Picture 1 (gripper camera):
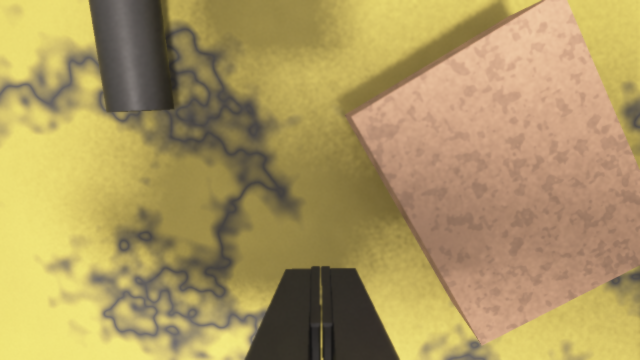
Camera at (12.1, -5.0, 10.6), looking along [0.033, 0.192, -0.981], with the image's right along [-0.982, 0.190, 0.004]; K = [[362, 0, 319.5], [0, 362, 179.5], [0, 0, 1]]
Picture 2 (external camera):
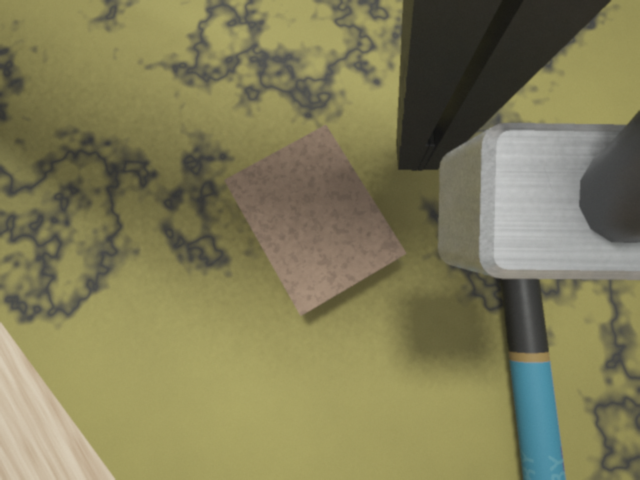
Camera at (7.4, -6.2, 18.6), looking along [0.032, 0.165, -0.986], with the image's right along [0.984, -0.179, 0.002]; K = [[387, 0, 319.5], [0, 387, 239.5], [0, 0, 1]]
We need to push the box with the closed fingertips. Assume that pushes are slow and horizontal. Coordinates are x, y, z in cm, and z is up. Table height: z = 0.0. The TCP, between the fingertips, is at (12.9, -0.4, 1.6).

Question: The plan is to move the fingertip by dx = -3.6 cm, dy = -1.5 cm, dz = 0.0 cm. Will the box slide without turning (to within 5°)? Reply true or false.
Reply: true

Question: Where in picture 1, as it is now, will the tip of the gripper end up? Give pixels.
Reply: (446, 209)

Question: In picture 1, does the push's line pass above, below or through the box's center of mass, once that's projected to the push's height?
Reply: Through it
